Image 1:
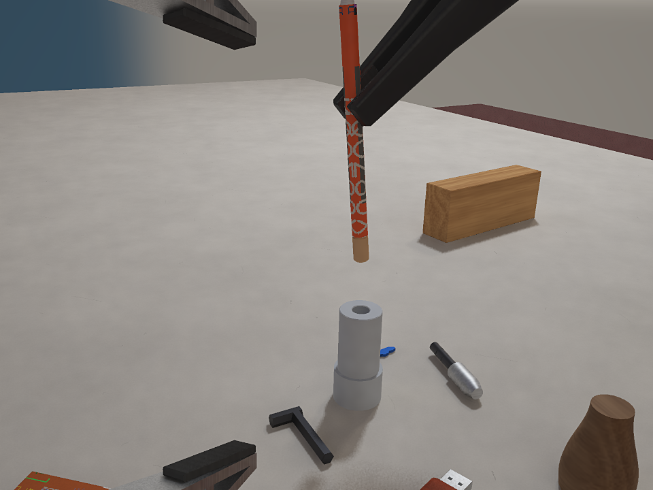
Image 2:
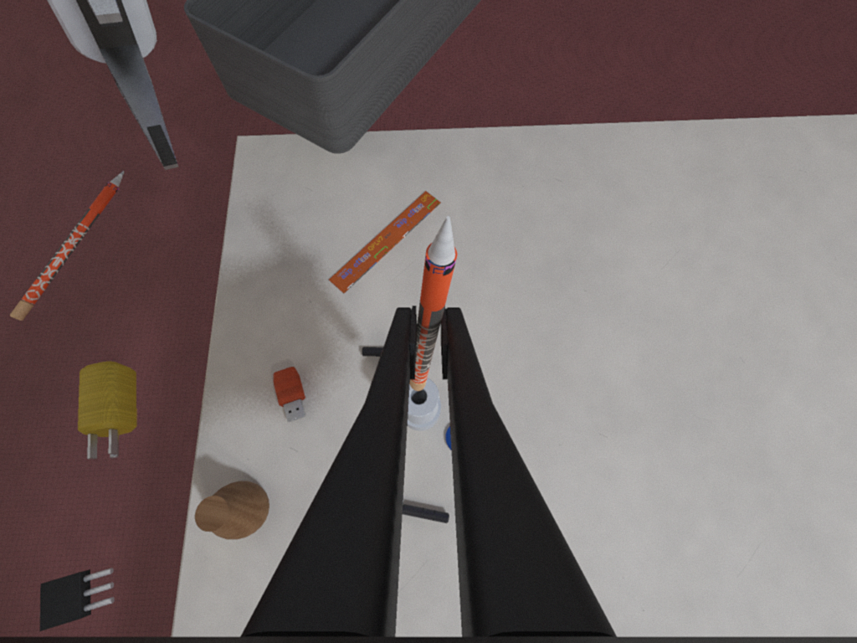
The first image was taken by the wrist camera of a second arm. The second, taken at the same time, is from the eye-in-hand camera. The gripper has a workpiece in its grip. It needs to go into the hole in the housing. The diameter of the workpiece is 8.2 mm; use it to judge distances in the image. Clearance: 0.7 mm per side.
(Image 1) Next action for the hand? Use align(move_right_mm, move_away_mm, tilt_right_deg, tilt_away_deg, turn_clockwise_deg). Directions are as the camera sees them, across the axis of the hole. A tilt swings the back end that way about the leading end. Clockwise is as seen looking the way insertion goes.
align(1.0, 0.6, 5, -2, 0)
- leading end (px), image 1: (361, 260)
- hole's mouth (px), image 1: (360, 309)
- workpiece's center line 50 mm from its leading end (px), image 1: (356, 166)
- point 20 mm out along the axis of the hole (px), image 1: (362, 275)
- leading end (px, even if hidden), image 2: (417, 383)
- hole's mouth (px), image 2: (418, 395)
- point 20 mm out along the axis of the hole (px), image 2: (418, 389)
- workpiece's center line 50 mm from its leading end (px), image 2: (423, 351)
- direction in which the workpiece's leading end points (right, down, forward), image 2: [-0.07, 0.40, 0.91]
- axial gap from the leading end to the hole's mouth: 29.1 mm
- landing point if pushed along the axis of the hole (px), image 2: (418, 394)
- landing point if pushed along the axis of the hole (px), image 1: (359, 309)
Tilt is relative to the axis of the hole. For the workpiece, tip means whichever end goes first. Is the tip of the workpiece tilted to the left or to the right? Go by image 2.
The tip is tilted to the left.
